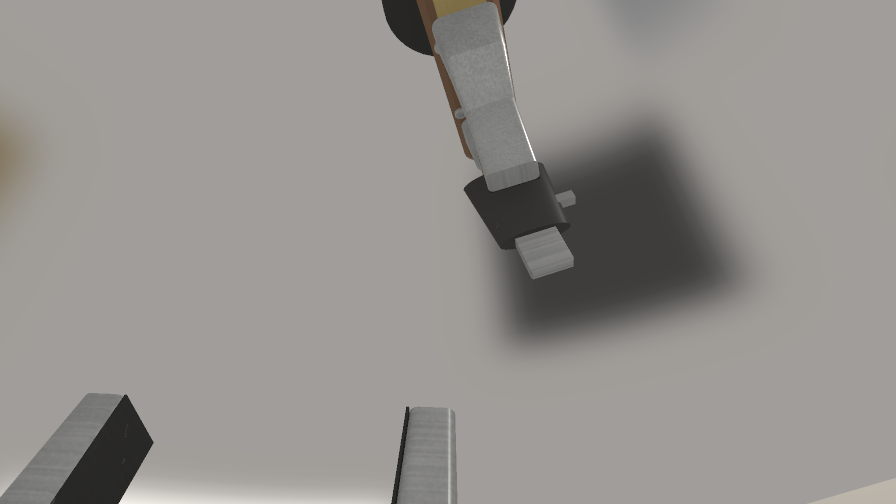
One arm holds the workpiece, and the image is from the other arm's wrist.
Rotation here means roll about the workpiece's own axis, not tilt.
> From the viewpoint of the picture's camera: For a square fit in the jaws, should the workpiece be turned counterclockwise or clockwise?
counterclockwise
